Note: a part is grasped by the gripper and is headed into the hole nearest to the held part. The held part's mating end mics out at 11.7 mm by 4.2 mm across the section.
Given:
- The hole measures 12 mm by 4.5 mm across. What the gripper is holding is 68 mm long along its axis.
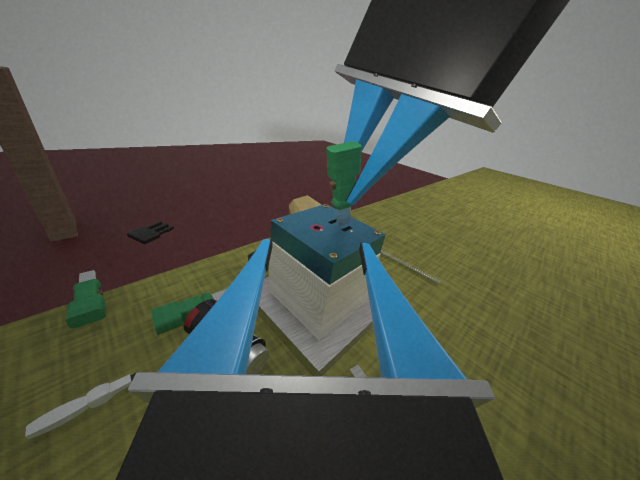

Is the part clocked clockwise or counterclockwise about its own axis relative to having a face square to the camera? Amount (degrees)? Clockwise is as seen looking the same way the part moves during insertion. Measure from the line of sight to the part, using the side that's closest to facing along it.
Unclear from this view: probably between 1 degree clockwise and 34 degrees counterclockwise. A closer look or another angle would help.

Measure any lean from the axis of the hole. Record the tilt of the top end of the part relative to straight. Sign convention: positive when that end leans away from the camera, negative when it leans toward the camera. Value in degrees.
-12°

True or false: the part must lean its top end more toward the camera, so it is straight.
False

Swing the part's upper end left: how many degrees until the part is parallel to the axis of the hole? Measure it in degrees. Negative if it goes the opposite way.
-8

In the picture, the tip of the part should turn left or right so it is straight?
left

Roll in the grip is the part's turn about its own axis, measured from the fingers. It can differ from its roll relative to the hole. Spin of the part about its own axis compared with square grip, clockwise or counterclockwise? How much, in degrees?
Can't tell exactly from this view: somewhere between 16 degrees clockwise and 20 degrees counterclockwise. A closer look or another angle would help.

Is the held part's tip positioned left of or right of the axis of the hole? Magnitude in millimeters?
left, 3.9 mm

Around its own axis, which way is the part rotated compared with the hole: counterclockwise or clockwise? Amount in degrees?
Can't tell exactly from this view: somewhere between 41 degrees clockwise and 5 degrees clockwise. A closer look or another angle would help.
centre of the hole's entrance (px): (346, 228)
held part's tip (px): (343, 223)
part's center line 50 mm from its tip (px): (343, 170)
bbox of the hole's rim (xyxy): [340, 225, 353, 231]
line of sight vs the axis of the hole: 62 degrees
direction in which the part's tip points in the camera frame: [0.06, 0.77, 0.64]
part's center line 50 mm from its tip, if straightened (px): (354, 166)
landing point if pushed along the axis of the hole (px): (342, 226)
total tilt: 14 degrees
